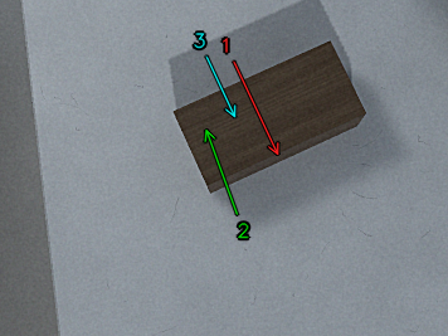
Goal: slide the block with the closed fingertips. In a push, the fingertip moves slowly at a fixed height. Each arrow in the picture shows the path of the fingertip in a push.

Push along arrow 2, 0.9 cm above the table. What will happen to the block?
It slides, and turns clockwise by about 40° (seen from above).
